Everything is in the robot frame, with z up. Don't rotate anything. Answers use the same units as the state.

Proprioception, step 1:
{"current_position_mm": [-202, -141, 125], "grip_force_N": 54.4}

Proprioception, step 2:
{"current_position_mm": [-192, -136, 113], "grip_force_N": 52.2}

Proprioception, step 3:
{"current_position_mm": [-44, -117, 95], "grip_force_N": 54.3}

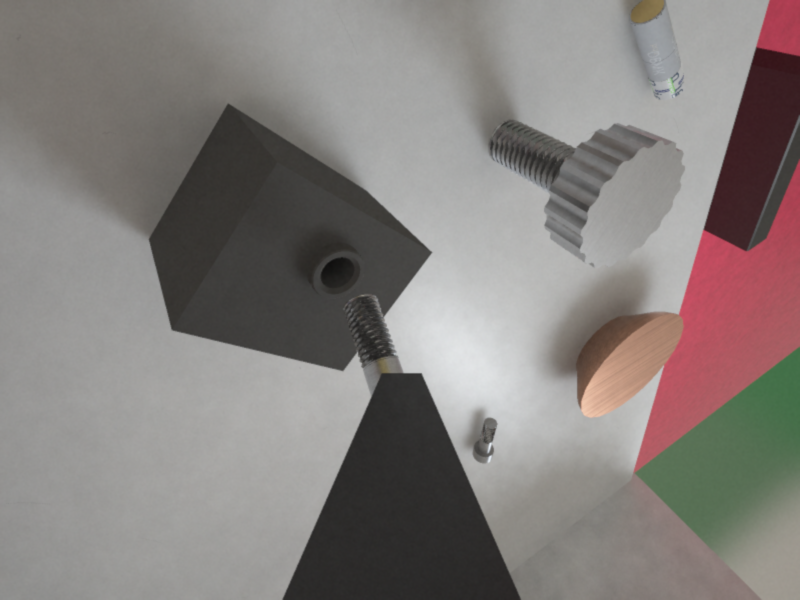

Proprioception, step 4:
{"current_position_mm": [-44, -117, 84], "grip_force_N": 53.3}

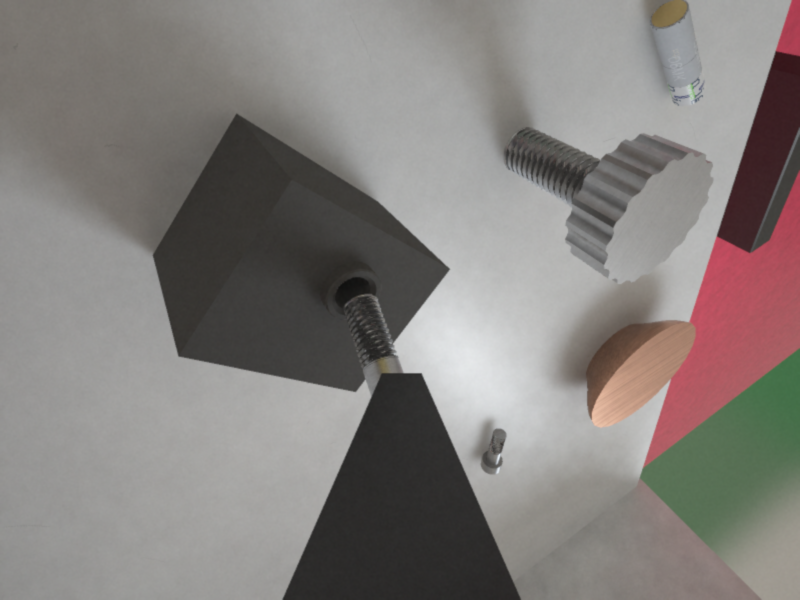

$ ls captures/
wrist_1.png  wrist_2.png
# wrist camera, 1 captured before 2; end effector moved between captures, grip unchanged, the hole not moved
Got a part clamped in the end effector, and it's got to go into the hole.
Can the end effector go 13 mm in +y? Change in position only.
[0, 13, 0]

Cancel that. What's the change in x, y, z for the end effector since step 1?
[158, 24, -41]

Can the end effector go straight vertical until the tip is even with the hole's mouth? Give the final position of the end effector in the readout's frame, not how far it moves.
[-44, -117, 82]
